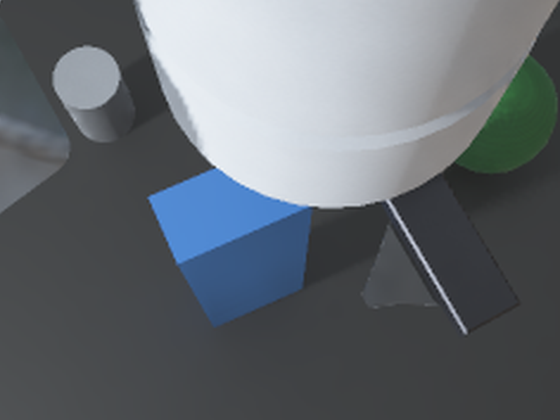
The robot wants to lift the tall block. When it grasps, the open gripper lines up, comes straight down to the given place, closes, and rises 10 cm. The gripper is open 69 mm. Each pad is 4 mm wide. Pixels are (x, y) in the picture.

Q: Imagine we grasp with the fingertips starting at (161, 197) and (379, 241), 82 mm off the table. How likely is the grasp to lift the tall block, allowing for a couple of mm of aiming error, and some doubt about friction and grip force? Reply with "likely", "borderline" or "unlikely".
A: unlikely
